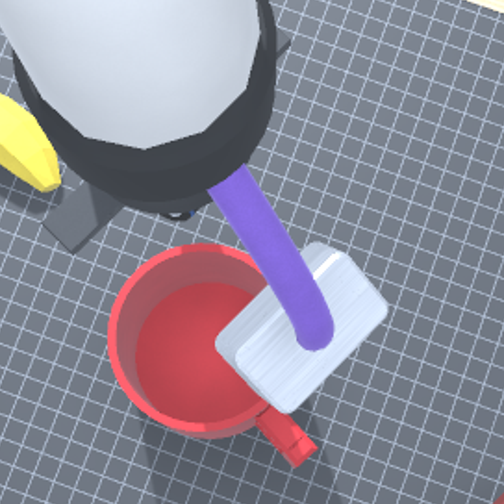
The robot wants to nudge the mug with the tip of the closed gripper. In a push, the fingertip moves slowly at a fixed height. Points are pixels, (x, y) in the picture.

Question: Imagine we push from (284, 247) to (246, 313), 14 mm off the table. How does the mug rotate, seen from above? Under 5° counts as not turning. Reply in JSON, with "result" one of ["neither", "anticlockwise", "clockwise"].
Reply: {"result": "neither"}

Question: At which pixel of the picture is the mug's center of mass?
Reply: (215, 358)

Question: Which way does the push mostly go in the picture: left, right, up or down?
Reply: down
